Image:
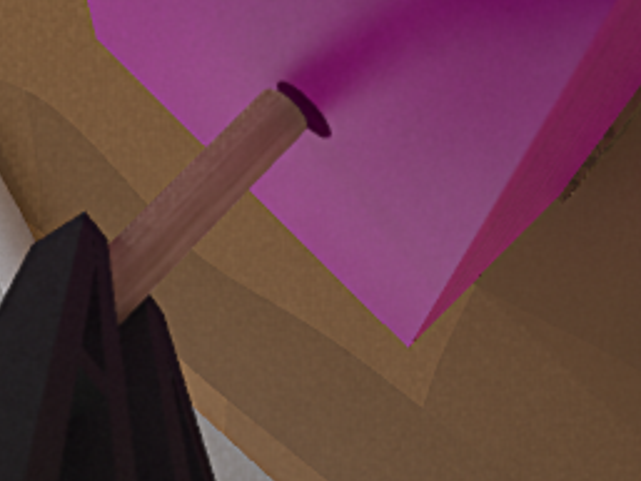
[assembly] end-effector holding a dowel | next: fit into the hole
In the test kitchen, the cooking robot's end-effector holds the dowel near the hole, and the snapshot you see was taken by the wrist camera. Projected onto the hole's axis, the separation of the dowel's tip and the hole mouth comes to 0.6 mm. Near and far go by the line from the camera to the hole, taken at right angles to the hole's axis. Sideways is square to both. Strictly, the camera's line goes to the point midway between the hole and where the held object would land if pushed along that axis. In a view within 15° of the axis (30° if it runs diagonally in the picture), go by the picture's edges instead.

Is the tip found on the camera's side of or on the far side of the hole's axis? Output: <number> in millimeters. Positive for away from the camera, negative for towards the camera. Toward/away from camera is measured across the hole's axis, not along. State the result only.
3
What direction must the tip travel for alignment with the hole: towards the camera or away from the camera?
towards
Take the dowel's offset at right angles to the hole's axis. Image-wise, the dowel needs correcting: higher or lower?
Lower
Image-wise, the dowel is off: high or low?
High
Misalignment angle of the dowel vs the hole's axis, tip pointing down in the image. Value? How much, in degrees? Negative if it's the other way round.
-3
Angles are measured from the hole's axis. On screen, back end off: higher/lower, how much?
Lower, 3°
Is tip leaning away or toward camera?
away
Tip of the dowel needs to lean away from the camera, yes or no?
No
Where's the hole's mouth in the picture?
[303, 109]
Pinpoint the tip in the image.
[283, 110]
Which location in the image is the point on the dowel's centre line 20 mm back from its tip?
[146, 251]
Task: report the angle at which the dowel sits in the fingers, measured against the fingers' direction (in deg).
58°
